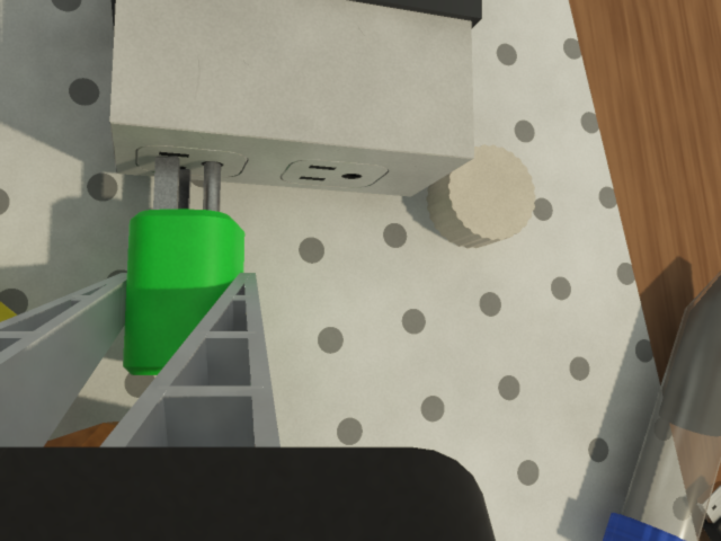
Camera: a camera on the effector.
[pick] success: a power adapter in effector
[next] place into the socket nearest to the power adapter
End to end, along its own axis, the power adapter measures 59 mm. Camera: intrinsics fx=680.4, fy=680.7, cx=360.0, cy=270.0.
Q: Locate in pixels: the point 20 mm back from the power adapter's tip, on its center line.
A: (189, 232)

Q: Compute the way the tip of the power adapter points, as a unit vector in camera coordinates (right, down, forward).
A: [0.00, -0.99, 0.13]

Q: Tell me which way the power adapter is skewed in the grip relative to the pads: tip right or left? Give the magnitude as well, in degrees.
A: 0°

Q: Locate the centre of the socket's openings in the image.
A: (191, 162)

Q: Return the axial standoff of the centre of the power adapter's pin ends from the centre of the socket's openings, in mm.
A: 1.0

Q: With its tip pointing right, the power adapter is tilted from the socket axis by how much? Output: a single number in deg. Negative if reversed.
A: 0

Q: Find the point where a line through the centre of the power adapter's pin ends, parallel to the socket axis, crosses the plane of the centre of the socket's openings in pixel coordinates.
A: (192, 159)

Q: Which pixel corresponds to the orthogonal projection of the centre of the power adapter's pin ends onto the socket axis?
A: (191, 166)

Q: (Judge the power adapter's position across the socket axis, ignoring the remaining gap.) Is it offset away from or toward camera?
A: Toward

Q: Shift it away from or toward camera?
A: Away

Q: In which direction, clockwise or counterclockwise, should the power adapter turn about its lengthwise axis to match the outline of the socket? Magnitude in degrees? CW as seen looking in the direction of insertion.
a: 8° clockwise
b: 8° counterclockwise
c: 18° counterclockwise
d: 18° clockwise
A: d

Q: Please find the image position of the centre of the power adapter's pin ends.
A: (192, 163)

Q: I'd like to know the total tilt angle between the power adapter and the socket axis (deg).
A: 0
